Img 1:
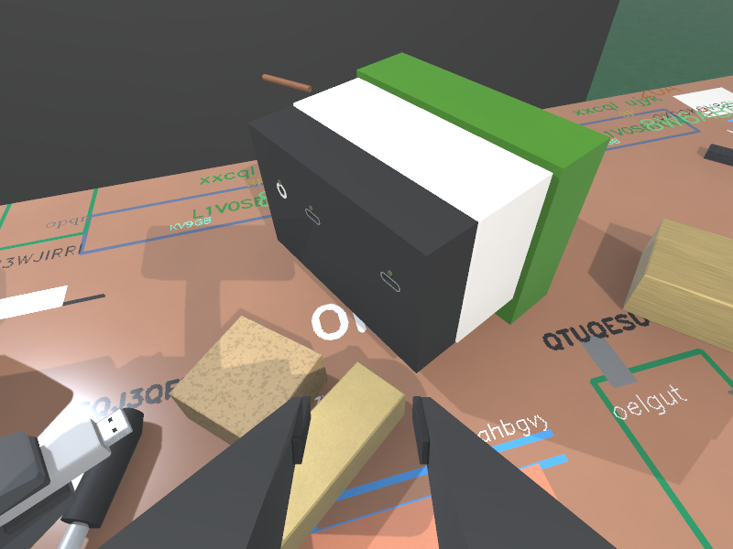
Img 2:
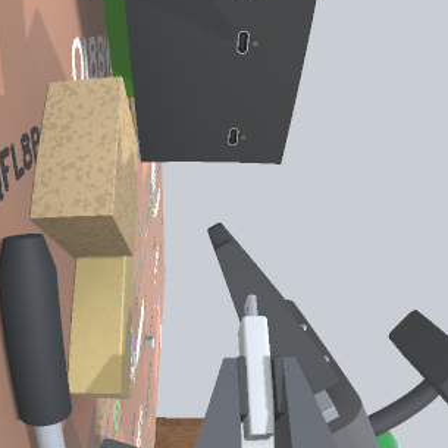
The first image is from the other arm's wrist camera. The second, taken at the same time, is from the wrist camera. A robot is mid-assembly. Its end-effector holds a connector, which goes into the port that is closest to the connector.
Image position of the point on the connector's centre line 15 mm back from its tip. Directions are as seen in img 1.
(69, 455)
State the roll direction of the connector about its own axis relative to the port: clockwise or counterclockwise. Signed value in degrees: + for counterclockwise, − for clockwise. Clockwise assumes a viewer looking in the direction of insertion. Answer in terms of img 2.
0
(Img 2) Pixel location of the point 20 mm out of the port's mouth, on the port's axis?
(237, 168)
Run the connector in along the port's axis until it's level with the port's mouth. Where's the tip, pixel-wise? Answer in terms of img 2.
(230, 115)
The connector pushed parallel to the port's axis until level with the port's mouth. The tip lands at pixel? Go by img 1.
(368, 267)
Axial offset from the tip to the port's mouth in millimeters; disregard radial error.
85.4 mm
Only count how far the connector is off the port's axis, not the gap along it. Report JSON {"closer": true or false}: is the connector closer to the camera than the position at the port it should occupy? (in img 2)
{"closer": true}
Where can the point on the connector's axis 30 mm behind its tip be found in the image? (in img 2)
(257, 406)
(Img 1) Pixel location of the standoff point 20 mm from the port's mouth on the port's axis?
(342, 313)
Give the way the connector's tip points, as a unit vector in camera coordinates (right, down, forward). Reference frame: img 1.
[0.77, -0.49, 0.41]
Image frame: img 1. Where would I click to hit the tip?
(126, 419)
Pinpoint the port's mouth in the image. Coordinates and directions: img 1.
(390, 281)
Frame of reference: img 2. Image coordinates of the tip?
(250, 301)
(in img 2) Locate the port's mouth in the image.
(233, 136)
